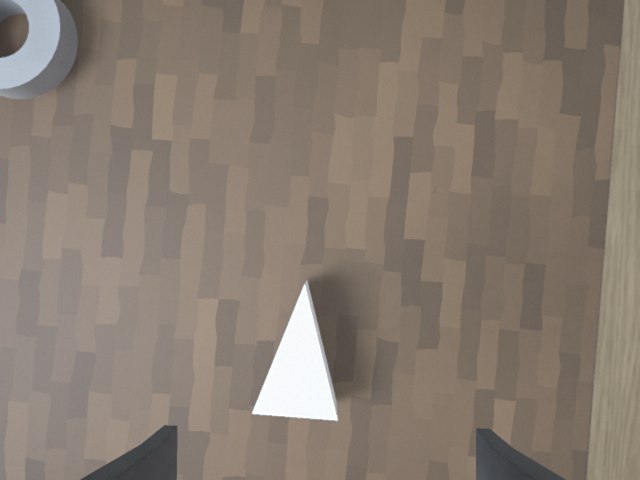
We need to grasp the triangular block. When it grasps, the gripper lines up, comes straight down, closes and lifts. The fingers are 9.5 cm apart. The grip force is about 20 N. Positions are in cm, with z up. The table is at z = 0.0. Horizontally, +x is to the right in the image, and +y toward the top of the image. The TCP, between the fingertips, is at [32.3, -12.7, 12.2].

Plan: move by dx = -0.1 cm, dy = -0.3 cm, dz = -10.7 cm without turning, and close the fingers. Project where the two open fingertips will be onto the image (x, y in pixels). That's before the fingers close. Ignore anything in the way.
[234, 373] and [413, 374]

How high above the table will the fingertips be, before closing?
1.6 cm

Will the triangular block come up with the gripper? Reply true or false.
true
